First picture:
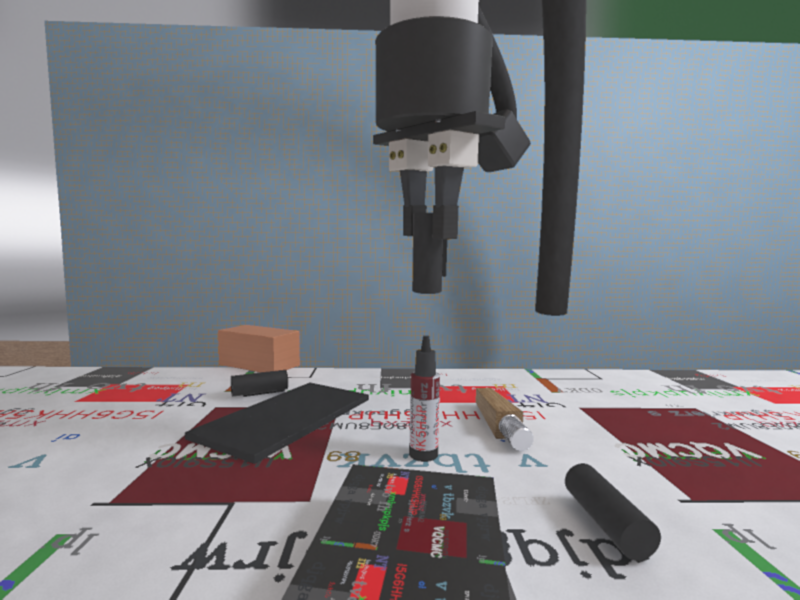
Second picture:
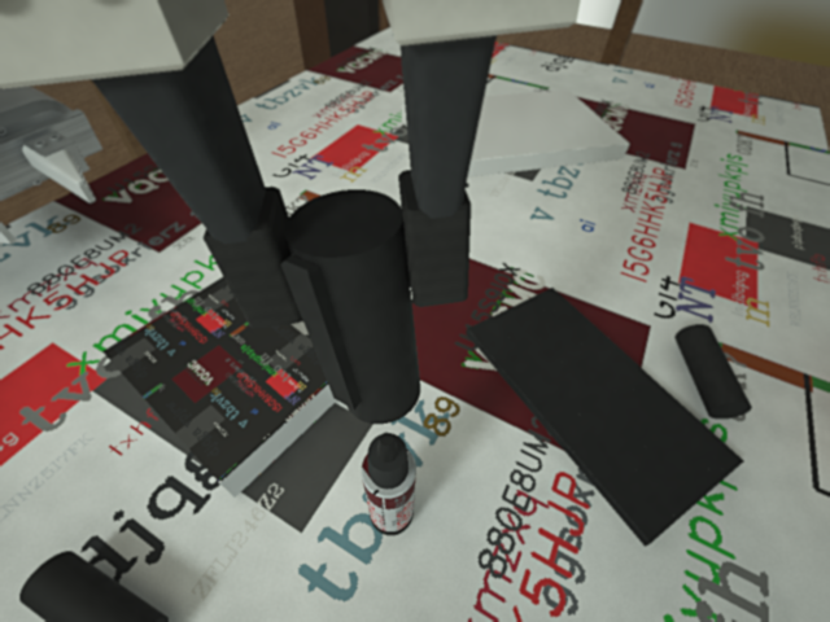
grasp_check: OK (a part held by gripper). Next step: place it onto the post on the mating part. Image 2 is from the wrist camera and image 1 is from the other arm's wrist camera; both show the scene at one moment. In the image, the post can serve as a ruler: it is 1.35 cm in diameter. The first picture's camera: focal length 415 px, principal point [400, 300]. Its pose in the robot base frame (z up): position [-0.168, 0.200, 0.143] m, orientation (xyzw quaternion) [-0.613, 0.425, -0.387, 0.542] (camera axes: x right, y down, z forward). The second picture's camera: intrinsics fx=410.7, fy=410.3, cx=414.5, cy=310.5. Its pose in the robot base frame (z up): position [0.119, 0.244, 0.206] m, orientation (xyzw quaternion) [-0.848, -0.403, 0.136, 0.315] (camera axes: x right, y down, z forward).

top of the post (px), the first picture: [426, 336]
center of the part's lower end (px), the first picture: [426, 291]
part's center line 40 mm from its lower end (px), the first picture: [428, 225]
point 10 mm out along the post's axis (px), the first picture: [426, 320]
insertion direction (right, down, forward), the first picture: [-0.01, 0.99, 0.11]
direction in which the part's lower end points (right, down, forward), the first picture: [-0.01, 0.98, 0.22]
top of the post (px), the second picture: [386, 438]
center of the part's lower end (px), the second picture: [382, 389]
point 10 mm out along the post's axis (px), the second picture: [385, 423]
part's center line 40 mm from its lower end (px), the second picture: [352, 258]
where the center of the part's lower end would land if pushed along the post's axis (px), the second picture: [386, 438]
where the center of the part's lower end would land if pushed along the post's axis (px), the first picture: [425, 336]
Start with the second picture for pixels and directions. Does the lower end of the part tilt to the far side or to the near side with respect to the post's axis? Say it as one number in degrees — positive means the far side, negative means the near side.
-4
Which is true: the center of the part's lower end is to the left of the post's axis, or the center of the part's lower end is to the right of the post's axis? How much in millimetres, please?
left, 0.1 mm
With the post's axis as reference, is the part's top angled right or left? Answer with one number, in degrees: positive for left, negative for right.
5
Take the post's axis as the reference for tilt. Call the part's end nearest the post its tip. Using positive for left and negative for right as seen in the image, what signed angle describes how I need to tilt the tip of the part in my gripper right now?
5°
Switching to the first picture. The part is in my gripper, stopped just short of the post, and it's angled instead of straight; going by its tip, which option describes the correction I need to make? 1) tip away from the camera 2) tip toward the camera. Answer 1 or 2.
2
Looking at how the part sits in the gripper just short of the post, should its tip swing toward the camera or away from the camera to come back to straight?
Its tip should swing 6° toward the camera.
